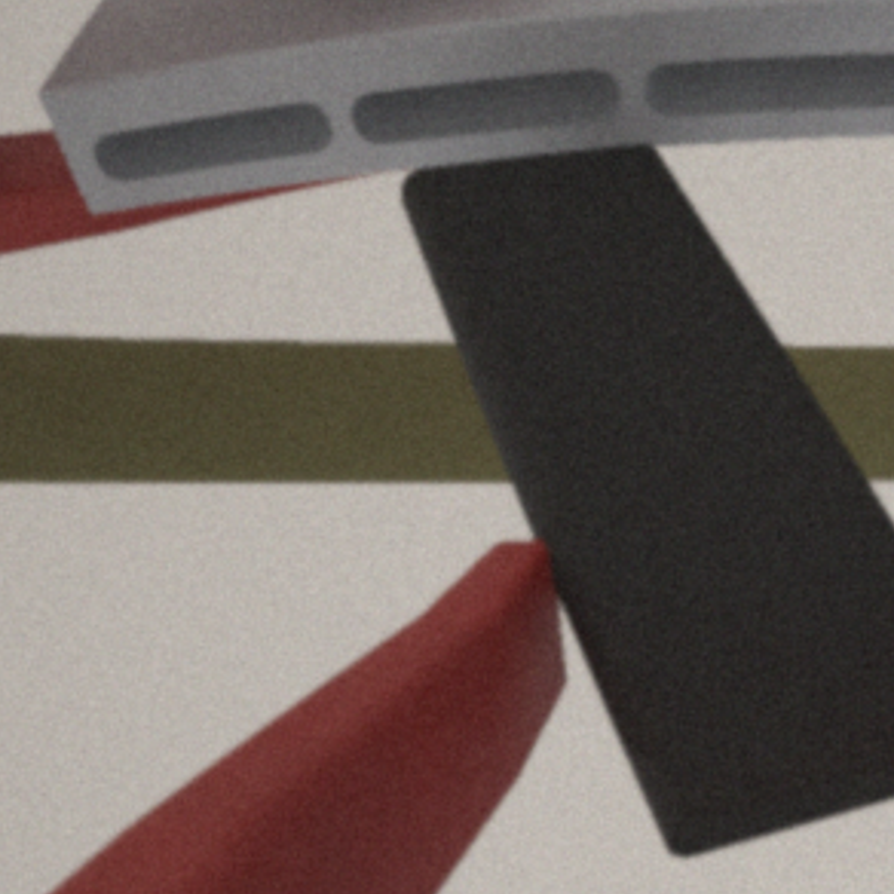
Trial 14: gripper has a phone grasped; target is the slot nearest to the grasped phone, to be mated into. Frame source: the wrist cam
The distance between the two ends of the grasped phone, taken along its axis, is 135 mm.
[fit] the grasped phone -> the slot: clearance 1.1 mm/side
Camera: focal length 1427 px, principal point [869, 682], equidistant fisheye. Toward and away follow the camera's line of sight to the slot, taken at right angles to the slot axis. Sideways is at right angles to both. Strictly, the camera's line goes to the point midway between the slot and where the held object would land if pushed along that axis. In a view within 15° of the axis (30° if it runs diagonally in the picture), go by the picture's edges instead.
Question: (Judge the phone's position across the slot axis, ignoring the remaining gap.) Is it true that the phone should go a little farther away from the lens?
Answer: No
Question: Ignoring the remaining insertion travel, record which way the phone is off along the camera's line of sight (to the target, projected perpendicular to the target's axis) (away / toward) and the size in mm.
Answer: Away, 5 mm
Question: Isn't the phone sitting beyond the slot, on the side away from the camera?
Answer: Yes
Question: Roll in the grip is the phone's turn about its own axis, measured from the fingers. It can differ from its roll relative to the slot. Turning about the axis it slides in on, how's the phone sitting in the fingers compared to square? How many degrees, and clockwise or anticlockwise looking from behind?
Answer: 14.5 degrees clockwise
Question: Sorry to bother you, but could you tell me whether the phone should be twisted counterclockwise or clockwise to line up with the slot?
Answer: Counterclockwise
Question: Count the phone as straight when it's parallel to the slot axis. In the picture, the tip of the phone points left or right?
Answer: left
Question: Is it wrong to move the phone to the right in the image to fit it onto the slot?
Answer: Yes
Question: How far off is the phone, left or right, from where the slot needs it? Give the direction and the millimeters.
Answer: 12 mm right
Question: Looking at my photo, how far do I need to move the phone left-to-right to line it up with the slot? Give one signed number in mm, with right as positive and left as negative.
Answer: -12 mm
